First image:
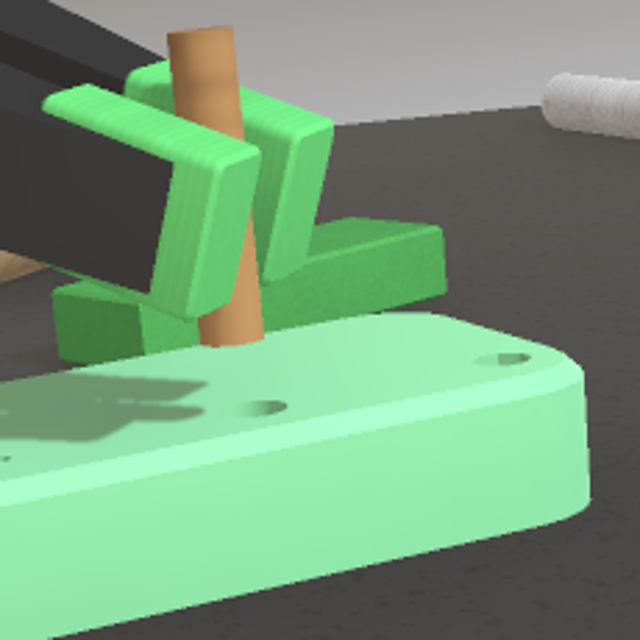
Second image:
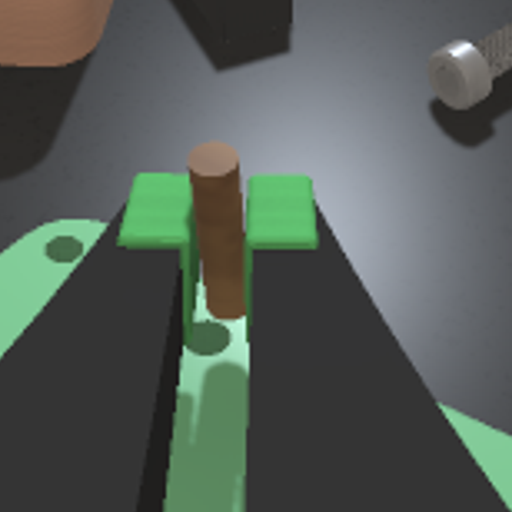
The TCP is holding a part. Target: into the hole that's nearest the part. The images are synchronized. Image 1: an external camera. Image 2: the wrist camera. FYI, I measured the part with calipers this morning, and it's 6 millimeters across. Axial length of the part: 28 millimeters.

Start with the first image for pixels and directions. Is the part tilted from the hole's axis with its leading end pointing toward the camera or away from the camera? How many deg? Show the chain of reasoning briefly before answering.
If it were straight, the part would be seen about 78° from end-on
It's seen about 80° from end-on
Its tail end leans 80 - 78 = 2° away from the camera, so its leading end points toward the camera
Answer: 2 deg toward

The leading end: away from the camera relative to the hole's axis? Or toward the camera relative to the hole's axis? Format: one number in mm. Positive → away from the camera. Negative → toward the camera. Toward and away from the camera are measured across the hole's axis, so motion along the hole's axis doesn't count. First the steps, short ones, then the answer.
The first image: leading end at (232, 340), hole at (253, 409)
The second image: leading end at (228, 304), hole at (206, 337)
Let g be the gap along the axis, d the offset away from the first image's camera, and s the offset to the right in the first image
s ≈ -1.4 mm
In the first image it looks 6.4 mm out along the axis: 0.97 g + 0.23 d = 6.4
In the second image it looks 3.2 mm across the axis (right is positive): -0.91 d - 0.41 s = 3.2
Solving: g = 7.3 mm, d = -2.9 mm
Answer: -2.9

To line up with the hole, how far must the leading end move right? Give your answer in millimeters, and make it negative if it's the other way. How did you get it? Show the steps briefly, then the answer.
Leading end at (232, 340), hole at (253, 409)
Gap along the axis ≈ 7.3 mm
Pushed straight in, it lands at (239, 417)
Its miss has a component of 14.8 px left
Scale that way ≈ 10.65 px/mm
Offset = 14.8 / 10.65 = 1.4 mm
Answer: 1.4

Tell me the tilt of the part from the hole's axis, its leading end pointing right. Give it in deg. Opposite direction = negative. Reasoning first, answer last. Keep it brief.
Leading end at (232, 340)
20 mm back along its center line: (209, 122)
If it were straight, that would be at (210, 123)
The difference has a component of 1.4 px left
At about 11.09 px/mm, that's 1.4 / 11.09 = 0.1 mm
Its tail end leans asin(0.1 / 20) = 0° that way
Answer: 0
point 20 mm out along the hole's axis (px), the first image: (233, 197)
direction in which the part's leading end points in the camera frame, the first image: [0.10, 0.96, 0.28]
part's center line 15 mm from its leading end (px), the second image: (220, 231)
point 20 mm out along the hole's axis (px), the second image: (199, 242)
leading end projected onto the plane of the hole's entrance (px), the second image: (230, 336)
